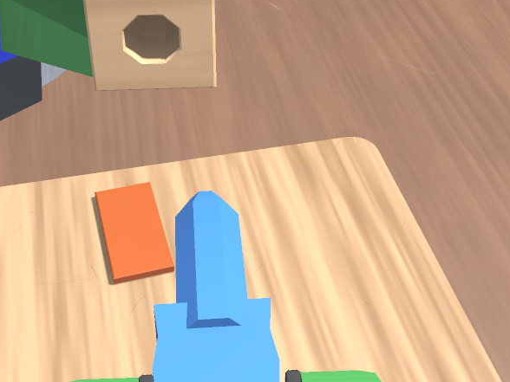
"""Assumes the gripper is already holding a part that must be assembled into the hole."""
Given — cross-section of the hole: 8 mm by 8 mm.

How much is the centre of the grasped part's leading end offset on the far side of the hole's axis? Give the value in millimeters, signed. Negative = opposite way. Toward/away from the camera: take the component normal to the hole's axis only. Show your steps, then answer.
Tip at (205, 202), hole at (151, 39)
Gap along the axis ≈ 32.8 mm
Pushed straight in, it lands at (201, 44)
Its miss has a component of 3.5 px away from the camera
Scale that way ≈ 5.71 px/mm
Offset = 3.5 / 5.71 = 0.6 mm
=> +0.6
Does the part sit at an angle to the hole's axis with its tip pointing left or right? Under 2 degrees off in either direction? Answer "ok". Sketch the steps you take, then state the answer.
Tip at (205, 202)
20 mm back along its center line: (214, 342)
If it were straight, that would be at (209, 352)
The difference has a component of 4.1 px right
At about 10.63 px/mm, that's 4.1 / 10.63 = 0.4 mm
Its back end leans asin(0.4 / 20) = 1° that way, so its tip points left
=> ok
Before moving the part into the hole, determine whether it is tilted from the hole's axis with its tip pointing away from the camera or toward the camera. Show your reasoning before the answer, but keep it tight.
Tip at (205, 202)
20 mm back along its center line: (214, 342)
If it were straight, that would be at (209, 352)
The difference has a component of 9.1 px toward the camera
At about 6.63 px/mm, that's 9.1 / 6.63 = 1.4 mm
Its back end leans asin(1.4 / 20) = 4° that way, so its tip points away from the camera
=> away
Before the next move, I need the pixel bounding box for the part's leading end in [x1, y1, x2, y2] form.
[190, 190, 220, 213]
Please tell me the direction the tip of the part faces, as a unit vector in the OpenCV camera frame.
[-0.06, -0.52, 0.85]
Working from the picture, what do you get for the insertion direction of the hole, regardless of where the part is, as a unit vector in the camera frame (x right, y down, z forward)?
[-0.04, -0.58, 0.82]
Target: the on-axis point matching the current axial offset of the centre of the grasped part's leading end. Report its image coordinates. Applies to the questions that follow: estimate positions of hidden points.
(141, 197)
